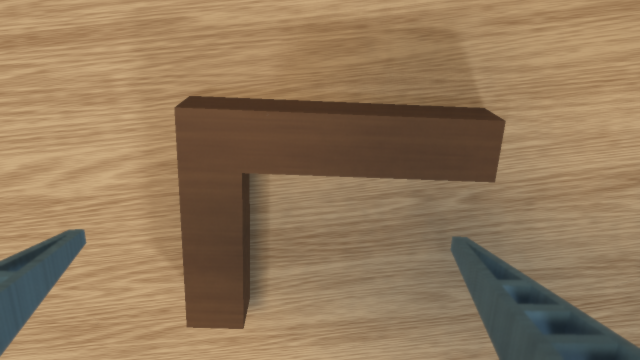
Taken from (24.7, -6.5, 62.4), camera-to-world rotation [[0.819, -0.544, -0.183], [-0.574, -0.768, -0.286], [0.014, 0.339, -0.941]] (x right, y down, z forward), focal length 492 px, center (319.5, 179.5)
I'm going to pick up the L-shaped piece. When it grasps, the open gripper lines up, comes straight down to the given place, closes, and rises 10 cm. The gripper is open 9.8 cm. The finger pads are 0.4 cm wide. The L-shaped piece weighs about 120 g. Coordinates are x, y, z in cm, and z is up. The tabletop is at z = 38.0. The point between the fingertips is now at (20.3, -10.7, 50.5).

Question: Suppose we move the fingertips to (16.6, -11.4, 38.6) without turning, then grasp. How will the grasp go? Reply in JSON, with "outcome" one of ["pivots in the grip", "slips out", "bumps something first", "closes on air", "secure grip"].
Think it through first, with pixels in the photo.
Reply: Open fingertips: (141, 180) and (332, 184)
Their height above the table: 0.6 cm
Way in: clear.
The fingers overlap it by 2.3 cm from their tips.
Width at the pads: 2.9 cm
Once gripped, the pads press on it head-on.
Weight: about 120 g
Center of mass: (291, 177), 4.0 cm horizontally from the middle of where it's gripped
The pads can hold that.
Answer: {"outcome": "secure grip"}
